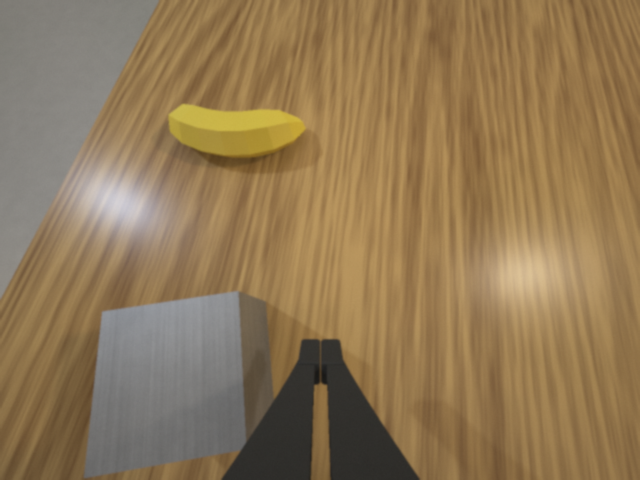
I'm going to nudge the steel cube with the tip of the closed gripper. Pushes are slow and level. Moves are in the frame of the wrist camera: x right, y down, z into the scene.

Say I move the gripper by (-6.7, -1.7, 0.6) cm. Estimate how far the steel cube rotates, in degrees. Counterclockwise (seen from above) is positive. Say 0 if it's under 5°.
42
